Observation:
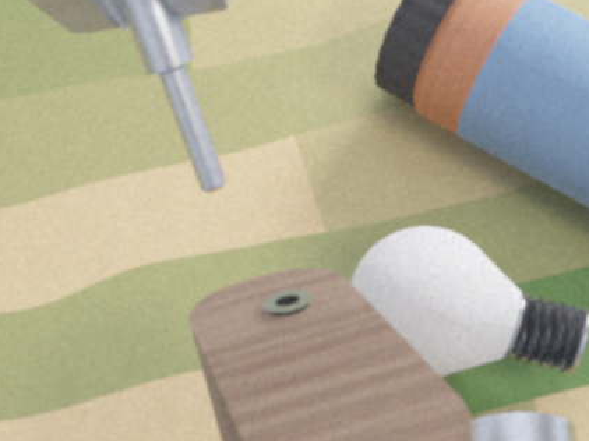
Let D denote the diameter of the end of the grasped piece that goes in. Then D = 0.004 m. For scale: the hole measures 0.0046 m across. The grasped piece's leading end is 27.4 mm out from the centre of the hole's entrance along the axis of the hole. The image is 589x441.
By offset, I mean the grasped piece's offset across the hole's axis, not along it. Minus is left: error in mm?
-8 mm

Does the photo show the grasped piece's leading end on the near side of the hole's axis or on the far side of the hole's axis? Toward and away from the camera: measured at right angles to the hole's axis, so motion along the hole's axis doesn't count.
Near side

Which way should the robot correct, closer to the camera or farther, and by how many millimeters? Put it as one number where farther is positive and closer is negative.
+17 mm

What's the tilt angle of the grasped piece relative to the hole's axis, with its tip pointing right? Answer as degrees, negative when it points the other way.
7

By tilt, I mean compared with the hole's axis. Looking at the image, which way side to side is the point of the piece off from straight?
Right

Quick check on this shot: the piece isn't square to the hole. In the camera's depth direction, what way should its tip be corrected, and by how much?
Away from the camera, 3°

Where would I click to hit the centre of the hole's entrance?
x=287, y=300

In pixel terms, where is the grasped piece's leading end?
x=214, y=188

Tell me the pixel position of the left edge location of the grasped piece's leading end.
x=205, y=192

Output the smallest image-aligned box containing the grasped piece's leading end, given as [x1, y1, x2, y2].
[205, 185, 223, 192]

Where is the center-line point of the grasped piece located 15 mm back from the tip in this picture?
x=178, y=87

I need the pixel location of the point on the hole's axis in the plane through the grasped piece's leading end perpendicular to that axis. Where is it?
x=255, y=149

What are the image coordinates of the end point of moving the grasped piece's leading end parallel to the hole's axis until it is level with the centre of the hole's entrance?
x=252, y=351
